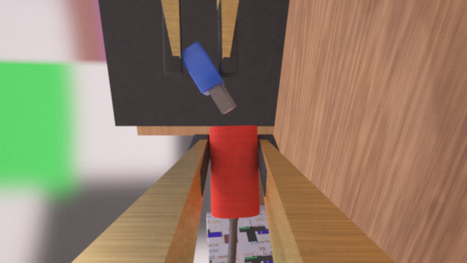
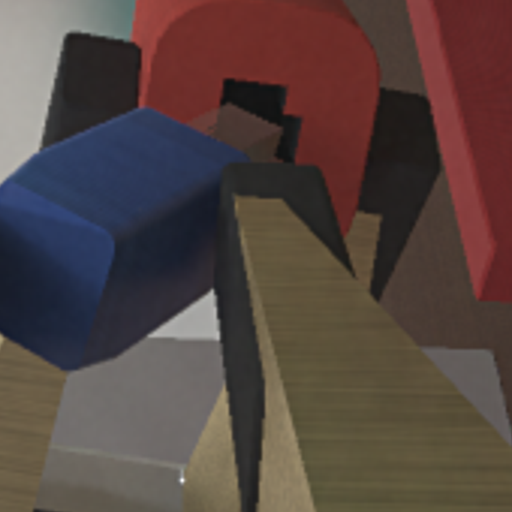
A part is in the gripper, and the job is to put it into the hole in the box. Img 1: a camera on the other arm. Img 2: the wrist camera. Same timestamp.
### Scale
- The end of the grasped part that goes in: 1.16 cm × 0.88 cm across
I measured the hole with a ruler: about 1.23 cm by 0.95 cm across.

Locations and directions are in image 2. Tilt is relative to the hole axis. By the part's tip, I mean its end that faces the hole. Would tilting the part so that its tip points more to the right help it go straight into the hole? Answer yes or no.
no
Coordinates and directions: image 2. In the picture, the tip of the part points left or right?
right
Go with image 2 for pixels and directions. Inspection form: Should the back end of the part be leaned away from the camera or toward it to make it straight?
The back end should be leaned 12° away from the camera.
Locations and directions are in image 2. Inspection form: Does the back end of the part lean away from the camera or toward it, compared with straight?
The back end leans 12° toward the camera.
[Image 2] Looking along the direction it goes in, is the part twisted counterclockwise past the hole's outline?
No.
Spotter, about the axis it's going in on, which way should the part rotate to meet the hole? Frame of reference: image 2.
Counterclockwise
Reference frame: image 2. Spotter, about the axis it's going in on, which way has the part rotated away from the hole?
Clockwise
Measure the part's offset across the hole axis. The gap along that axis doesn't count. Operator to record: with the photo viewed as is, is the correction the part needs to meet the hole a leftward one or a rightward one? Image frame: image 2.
Rightward
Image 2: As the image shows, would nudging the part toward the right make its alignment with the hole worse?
No
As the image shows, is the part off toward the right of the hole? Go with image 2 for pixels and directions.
No
